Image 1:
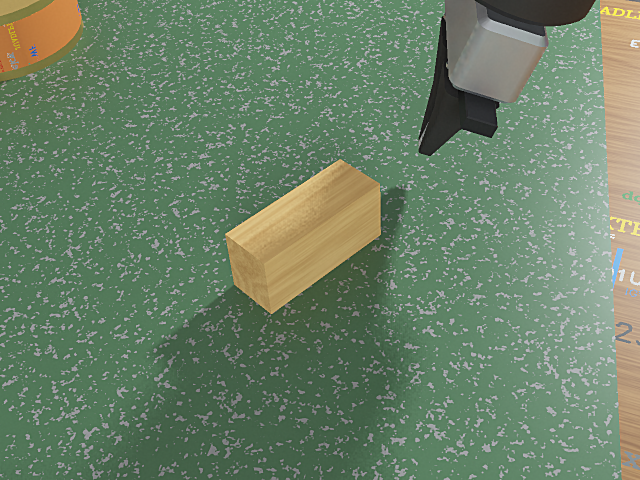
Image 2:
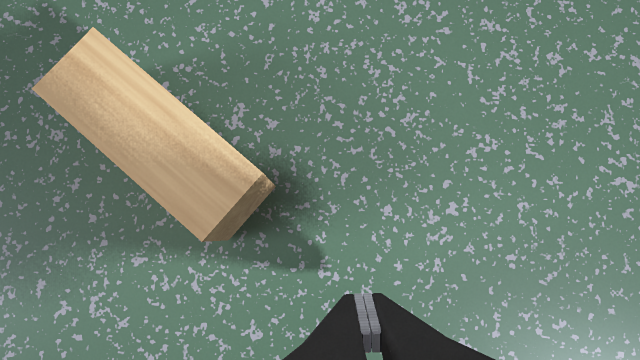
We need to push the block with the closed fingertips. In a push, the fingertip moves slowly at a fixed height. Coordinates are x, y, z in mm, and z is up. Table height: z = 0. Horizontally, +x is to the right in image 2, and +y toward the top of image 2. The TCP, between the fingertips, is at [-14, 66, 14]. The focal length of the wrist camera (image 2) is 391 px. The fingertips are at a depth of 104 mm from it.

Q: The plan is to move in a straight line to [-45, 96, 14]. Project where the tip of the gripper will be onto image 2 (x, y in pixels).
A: [247, 190]

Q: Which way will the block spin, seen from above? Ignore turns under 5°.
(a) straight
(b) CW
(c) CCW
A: a

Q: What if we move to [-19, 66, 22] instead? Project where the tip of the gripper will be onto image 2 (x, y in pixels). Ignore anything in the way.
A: [344, 307]

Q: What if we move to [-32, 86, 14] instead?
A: [295, 228]
